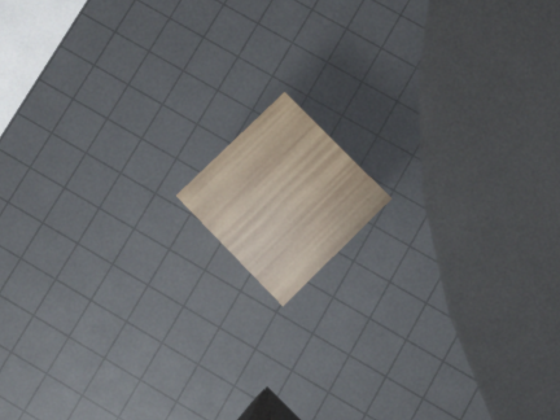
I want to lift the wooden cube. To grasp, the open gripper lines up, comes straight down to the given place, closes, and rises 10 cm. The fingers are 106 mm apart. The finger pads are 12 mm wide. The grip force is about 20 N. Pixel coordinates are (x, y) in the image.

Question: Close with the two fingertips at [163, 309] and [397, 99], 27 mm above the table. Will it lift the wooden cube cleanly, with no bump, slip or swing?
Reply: Yes.
